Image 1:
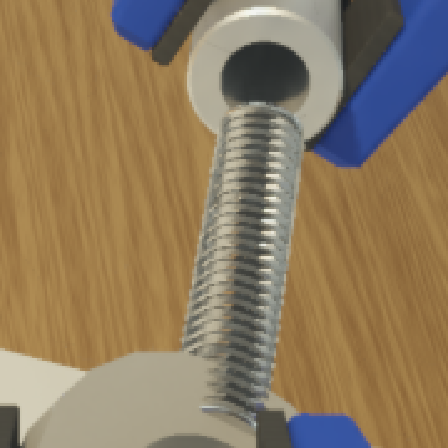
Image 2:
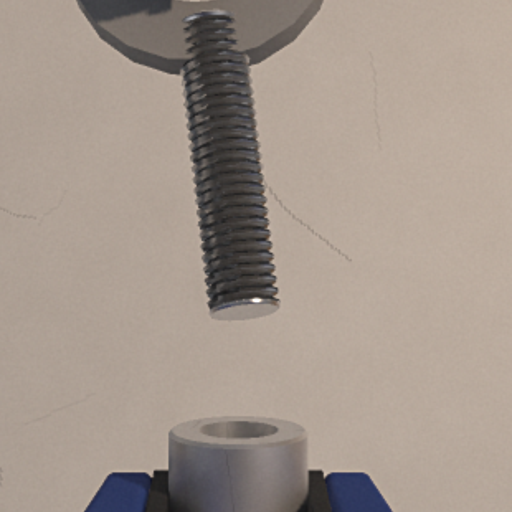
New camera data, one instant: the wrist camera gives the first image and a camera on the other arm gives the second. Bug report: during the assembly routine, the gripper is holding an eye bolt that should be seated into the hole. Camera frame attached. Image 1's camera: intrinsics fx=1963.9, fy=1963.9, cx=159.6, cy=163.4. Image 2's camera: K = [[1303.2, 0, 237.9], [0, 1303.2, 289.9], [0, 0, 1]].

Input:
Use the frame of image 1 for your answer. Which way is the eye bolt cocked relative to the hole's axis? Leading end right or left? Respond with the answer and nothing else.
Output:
Right
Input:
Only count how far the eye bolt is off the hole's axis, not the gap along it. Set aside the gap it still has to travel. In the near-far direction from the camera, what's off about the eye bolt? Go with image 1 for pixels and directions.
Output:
It's too near the camera.
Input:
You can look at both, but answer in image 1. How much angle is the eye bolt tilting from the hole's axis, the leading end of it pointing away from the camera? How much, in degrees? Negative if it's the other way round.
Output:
-21
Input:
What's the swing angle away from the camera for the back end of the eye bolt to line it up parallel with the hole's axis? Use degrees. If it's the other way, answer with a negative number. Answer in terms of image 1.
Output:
-21
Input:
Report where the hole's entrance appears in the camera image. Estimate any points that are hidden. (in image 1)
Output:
(264, 82)
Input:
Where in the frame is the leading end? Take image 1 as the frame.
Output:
(262, 129)
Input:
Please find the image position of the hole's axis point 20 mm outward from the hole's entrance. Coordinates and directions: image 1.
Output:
(260, 178)
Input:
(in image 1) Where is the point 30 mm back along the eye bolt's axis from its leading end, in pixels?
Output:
(220, 400)
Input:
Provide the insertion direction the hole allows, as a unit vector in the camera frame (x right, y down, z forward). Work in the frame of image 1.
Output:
[0.07, -0.46, 0.89]
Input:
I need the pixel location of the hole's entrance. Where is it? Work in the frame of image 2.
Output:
(238, 429)
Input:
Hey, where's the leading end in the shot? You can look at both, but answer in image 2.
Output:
(244, 312)
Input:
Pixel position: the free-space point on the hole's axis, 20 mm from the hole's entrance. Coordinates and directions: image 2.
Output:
(238, 246)
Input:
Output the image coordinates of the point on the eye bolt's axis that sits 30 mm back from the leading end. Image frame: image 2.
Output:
(213, 54)
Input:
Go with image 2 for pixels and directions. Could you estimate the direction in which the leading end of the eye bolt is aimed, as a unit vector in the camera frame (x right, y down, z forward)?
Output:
[0.12, 0.96, -0.24]
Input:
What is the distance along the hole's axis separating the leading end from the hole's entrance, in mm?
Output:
13 mm
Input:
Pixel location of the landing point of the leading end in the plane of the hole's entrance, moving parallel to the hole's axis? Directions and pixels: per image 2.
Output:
(244, 431)
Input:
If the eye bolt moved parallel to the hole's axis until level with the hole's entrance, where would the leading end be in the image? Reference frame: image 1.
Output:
(265, 70)
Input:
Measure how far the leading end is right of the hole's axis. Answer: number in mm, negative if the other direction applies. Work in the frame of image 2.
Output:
1
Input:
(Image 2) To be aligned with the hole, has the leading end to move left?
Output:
Yes
